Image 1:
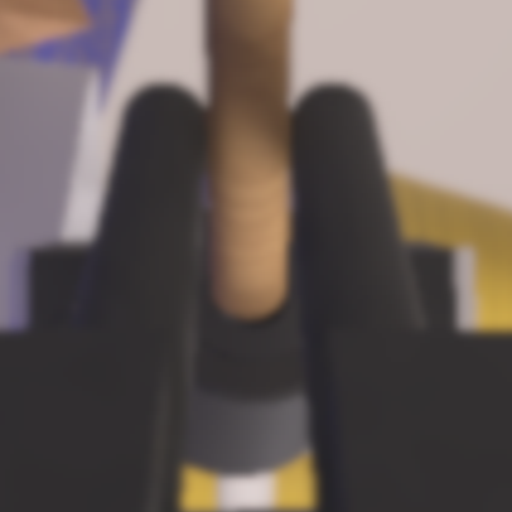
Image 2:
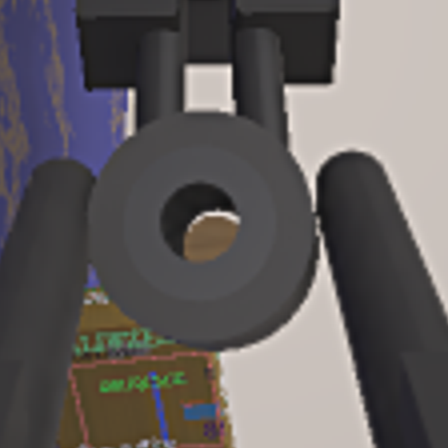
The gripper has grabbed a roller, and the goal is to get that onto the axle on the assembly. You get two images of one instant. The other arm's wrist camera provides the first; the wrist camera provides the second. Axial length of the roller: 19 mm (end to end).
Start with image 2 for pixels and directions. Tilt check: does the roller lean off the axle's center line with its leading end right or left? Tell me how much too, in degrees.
right, 7°

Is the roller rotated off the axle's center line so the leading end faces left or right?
right
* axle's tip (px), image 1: x=248, y=284
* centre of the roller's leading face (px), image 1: x=250, y=291
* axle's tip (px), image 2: x=215, y=247
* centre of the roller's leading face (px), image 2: x=217, y=245
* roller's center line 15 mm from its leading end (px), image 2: x=203, y=227
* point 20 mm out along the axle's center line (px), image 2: x=215, y=222
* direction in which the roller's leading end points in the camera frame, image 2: [0.14, 0.35, 0.92]
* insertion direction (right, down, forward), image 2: [0.02, 0.36, 0.93]
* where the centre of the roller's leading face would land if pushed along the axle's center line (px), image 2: x=217, y=247
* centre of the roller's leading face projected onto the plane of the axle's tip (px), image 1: x=250, y=284
